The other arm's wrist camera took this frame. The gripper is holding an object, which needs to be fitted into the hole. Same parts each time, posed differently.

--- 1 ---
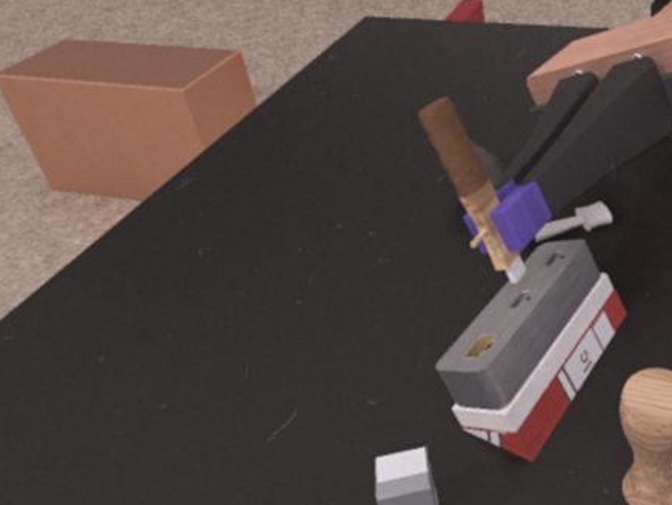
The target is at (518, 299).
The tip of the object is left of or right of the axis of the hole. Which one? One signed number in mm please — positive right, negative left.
4.0
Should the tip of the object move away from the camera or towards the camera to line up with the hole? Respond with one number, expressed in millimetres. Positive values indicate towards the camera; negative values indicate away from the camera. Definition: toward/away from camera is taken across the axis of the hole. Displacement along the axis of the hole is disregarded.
-3.6
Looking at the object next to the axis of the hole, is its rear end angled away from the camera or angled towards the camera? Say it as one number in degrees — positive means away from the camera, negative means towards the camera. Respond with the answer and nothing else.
0.0
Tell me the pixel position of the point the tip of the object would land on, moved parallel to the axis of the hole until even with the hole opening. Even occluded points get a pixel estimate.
(529, 298)
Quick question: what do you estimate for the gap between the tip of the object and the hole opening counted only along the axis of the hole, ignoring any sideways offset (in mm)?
10.3 mm

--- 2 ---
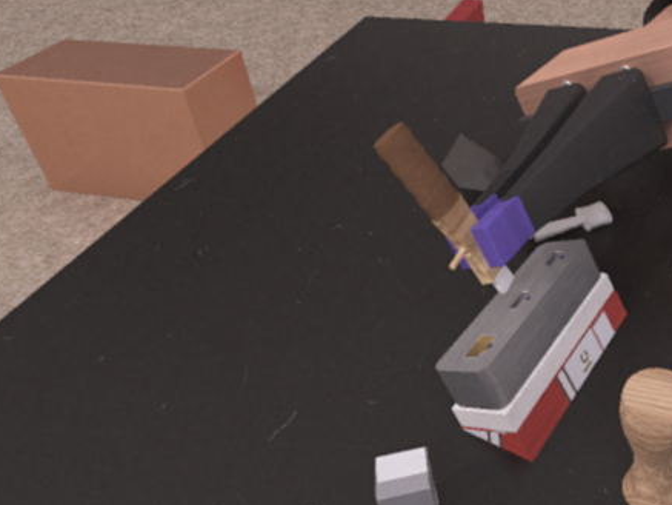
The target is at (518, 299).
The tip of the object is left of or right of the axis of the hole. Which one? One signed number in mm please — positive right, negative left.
-1.4
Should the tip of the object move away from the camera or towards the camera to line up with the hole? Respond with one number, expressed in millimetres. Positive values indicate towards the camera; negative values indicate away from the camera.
-5.8
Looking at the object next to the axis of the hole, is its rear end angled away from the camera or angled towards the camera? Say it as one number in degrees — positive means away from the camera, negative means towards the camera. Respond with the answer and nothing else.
-2.5
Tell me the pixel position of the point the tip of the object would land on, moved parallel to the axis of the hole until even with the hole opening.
(518, 306)
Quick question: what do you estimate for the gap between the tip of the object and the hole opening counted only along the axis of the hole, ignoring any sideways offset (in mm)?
10.2 mm

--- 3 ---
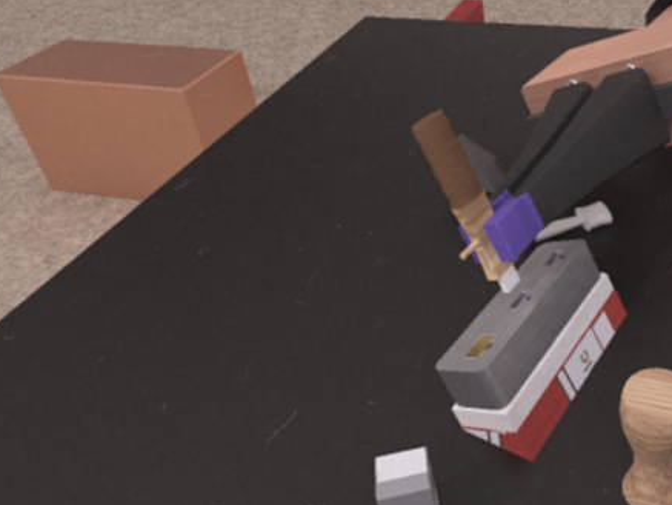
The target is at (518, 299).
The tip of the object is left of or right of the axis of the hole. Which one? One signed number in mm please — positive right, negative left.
0.0
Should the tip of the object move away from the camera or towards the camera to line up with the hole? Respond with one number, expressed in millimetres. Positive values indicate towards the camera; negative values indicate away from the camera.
0.0
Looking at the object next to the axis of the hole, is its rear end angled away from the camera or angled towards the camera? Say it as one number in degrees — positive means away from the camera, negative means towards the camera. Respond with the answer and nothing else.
0.0
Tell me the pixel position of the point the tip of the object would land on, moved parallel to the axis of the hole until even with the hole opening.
(518, 299)
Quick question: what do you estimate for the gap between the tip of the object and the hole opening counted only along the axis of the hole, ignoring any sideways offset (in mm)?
6.2 mm

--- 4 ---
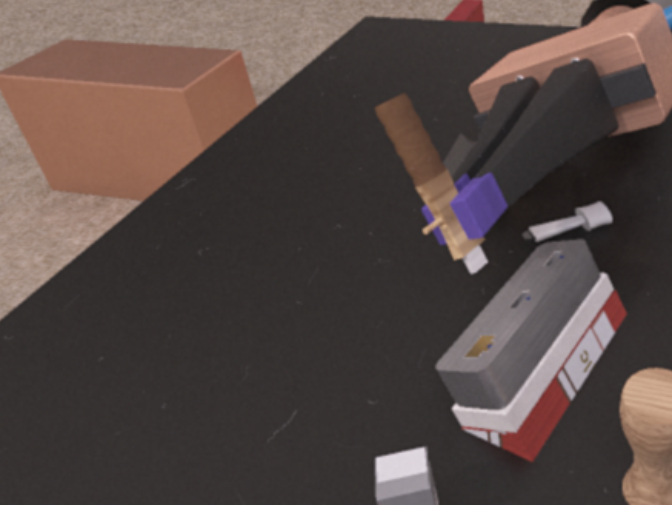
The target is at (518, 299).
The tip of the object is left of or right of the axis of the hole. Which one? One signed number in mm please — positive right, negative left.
-8.2
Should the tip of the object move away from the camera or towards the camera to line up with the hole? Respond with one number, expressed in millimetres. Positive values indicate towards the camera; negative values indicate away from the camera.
8.8
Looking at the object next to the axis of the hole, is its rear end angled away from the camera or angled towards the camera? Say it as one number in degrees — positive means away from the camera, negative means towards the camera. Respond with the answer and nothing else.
8.8
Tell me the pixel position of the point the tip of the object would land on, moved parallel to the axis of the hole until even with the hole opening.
(496, 300)
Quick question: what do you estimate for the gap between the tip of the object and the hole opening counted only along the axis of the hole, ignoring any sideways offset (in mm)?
16.1 mm

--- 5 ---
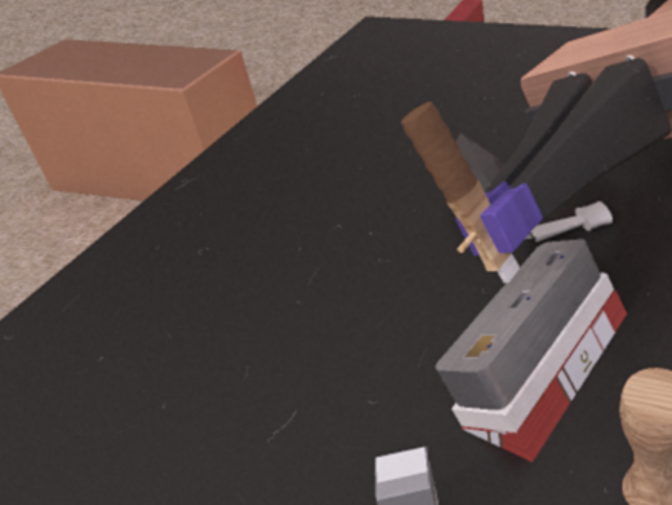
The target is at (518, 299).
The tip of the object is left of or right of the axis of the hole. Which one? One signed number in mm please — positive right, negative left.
1.8
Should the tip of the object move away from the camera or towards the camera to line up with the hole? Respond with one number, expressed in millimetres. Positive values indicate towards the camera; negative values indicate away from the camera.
-1.6
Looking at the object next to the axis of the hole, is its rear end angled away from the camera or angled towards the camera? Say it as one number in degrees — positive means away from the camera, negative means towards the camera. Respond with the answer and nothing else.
-3.2
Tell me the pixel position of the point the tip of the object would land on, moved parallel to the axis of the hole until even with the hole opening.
(523, 298)
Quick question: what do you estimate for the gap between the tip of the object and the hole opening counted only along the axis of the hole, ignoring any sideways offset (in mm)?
11.2 mm

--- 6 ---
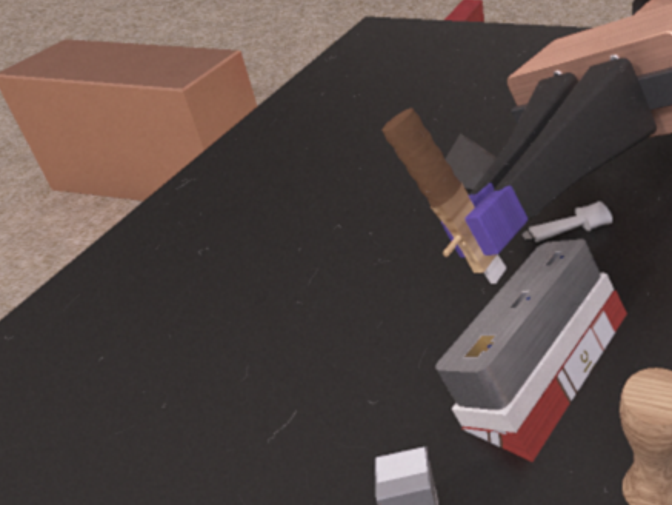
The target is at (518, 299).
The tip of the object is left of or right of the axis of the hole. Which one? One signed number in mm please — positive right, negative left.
-2.9
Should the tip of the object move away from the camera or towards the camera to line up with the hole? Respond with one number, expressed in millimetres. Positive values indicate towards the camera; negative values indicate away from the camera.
2.9
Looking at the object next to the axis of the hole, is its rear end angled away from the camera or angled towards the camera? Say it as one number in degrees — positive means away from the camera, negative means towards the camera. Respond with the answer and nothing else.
-4.3
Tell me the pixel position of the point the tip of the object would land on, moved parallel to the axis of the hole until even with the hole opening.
(511, 299)
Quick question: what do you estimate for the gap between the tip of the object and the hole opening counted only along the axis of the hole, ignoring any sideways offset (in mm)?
11.7 mm

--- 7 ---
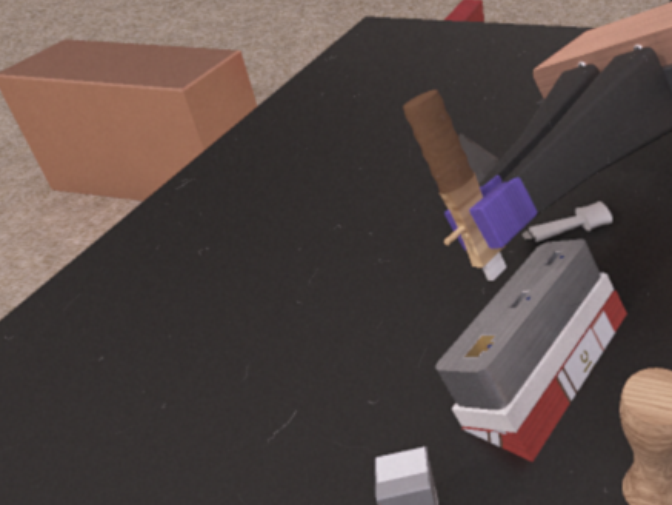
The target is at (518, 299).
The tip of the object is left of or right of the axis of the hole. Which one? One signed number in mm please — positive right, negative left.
-3.0
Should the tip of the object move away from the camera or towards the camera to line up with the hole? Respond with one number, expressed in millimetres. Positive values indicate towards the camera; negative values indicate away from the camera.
-2.8
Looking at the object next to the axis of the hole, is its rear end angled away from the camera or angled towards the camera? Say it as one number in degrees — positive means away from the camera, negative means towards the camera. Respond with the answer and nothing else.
-3.8
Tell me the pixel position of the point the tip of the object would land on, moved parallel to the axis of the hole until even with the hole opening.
(513, 305)
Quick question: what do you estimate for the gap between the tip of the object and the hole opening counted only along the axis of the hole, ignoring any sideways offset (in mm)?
15.3 mm

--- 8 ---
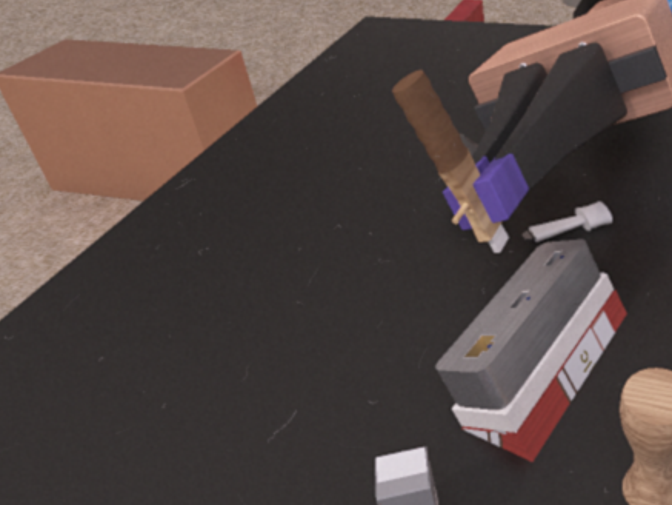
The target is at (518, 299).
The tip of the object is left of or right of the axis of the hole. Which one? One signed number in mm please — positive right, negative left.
3.5
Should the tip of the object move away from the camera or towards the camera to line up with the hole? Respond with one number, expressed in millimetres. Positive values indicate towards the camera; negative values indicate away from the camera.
1.1
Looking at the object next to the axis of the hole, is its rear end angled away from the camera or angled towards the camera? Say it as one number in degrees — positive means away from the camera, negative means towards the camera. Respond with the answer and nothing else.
-8.3
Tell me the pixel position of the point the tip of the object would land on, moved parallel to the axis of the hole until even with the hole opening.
(526, 293)
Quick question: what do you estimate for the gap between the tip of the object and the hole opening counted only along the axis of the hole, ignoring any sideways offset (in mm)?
23.4 mm
